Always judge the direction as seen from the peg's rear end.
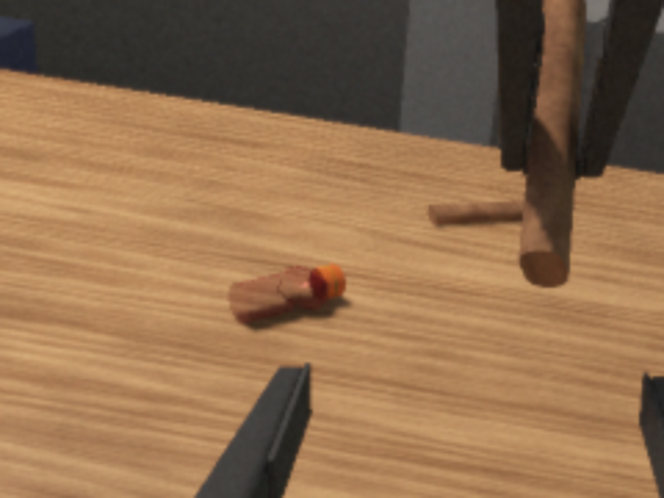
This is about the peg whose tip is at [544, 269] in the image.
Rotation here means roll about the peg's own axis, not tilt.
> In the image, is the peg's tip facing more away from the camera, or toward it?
toward

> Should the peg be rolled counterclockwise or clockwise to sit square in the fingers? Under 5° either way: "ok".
counterclockwise
